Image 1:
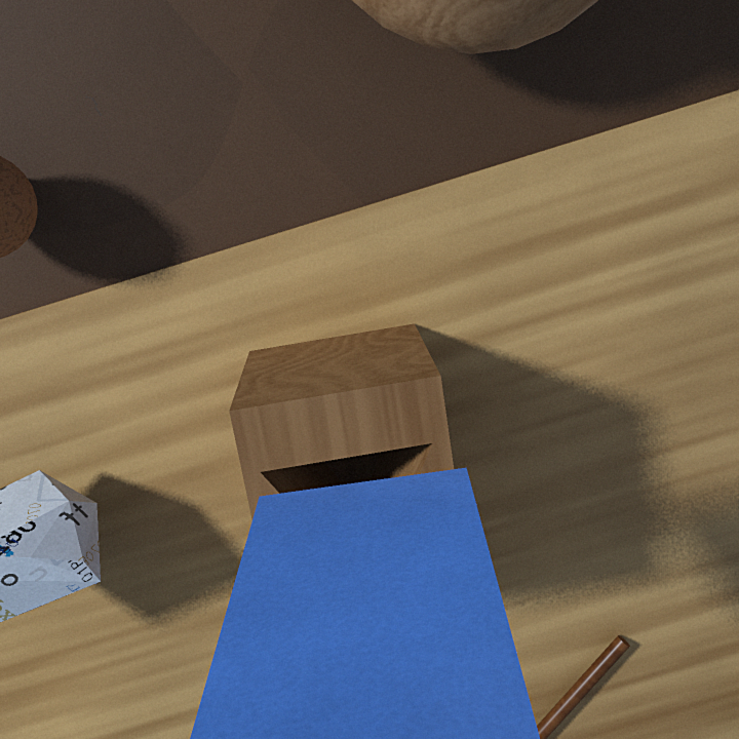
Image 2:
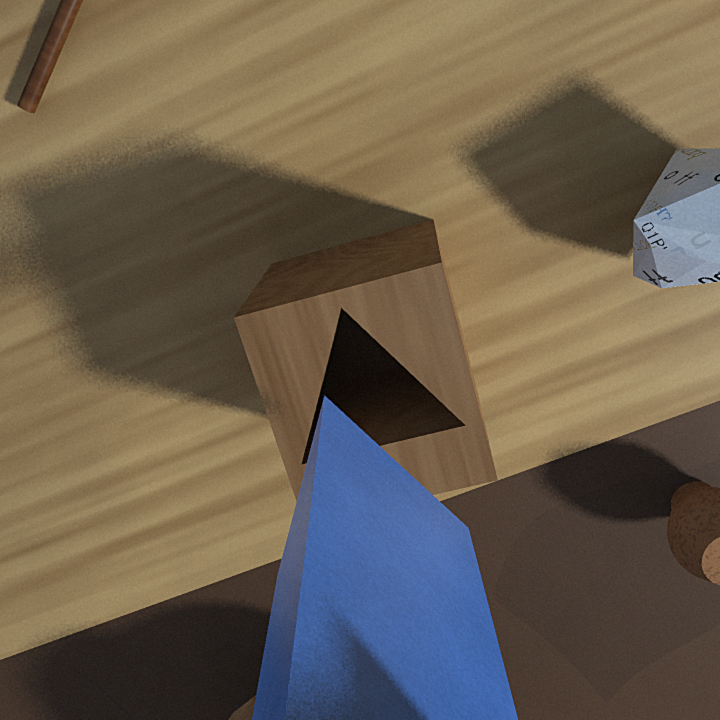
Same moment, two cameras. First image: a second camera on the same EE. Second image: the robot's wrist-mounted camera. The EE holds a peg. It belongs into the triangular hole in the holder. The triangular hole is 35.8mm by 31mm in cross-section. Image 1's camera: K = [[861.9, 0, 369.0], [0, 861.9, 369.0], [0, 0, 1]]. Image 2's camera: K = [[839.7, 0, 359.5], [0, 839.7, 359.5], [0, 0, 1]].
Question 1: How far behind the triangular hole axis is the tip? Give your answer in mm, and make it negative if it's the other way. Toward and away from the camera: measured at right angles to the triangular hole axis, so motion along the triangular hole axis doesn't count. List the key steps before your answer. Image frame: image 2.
Image 2: tip at (356, 498), triangular hole at (369, 401)
Image 1: tip at (371, 532), triangular hole at (354, 503)
Let g be the gap along the axis, d the offset away from image 2's camera, and s the offset to the right in image 2
s ≈ -0.3 mm
In image 2 it looks 17.4 mm out along the axis: 0.37 g + 0.93 d = 17.4
In image 1 it looks 5.3 mm out along the axis: 0.4 g - 0.87 d - 0.27 s = 5.3
Solving: g = 28.8 mm, d = 7.2 mm
Answer: 7.2
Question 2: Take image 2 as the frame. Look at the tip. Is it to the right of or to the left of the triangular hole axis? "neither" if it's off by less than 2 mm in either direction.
neither
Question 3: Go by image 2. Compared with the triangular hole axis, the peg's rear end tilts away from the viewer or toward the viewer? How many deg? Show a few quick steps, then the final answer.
Tip at (356, 498)
50 mm back along its center line: (355, 684)
If it were straight, that would be at (334, 697)
The difference has a component of 14.5 px toward the viewer
At about 6.79 px/mm, that's 14.5 / 6.79 = 2.1 mm
Its rear end leans asin(2.1 / 50) = 2° that way, so its tip points away from the viewer
Answer: toward, 2°
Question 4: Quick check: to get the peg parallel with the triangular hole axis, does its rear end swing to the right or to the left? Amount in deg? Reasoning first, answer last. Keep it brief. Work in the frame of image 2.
Tip at (356, 498)
50 mm back along its center line: (355, 684)
If it were straight, that would be at (334, 697)
The difference has a component of 19.1 px to the right
At about 8.32 px/mm, that's 19.1 / 8.32 = 2.3 mm
Its rear end leans asin(2.3 / 50) = 3° that way, so its tip points to the left
Answer: left, 3°
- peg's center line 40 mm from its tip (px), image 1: (371, 677)
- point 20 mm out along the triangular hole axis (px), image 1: (358, 547)
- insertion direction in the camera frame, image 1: [-0.05, -0.26, 0.97]
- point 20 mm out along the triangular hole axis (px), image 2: (364, 441)
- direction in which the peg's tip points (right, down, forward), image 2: [0.00, -0.29, 0.96]
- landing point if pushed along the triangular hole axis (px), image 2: (364, 433)
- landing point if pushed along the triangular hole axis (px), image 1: (363, 471)
